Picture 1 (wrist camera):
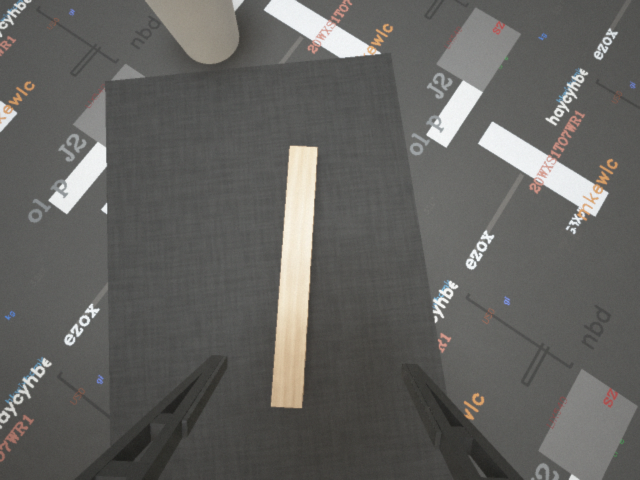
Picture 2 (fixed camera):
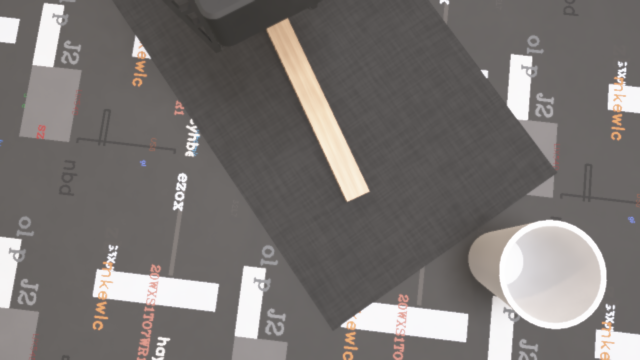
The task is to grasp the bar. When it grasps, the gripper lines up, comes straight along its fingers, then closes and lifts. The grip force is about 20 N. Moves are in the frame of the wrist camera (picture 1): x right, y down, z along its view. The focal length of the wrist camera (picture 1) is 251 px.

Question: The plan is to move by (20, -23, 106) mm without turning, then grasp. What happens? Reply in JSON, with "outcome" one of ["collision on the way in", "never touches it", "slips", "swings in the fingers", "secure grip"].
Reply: {"outcome": "collision on the way in"}

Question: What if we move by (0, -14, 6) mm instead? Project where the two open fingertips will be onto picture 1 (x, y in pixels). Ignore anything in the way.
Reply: (233, 319) and (396, 327)

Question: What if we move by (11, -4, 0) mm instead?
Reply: (256, 351) and (429, 359)

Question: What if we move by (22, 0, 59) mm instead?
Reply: (296, 316) and (405, 320)

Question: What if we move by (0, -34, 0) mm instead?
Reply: (227, 274) and (401, 282)

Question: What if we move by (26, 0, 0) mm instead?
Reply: (293, 361) and (467, 369)

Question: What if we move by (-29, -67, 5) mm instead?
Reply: (163, 192) and (327, 199)

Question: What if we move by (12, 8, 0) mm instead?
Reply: (259, 382) and (432, 390)
